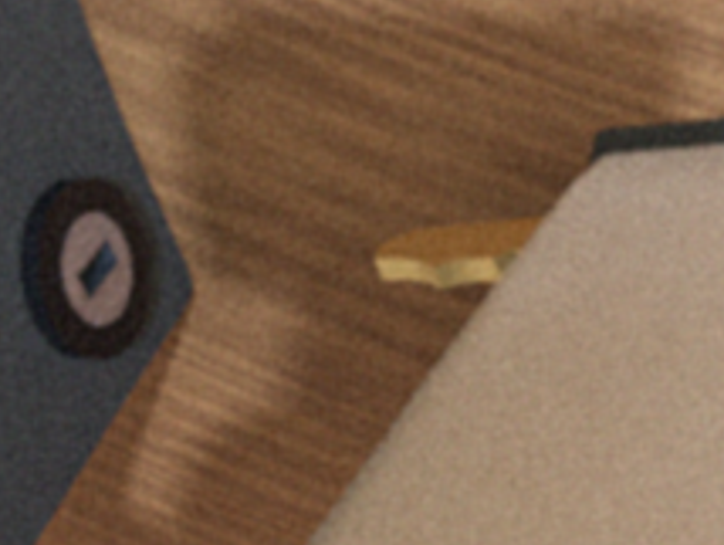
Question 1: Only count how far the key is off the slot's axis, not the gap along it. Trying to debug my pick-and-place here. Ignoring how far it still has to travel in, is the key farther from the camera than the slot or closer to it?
Closer
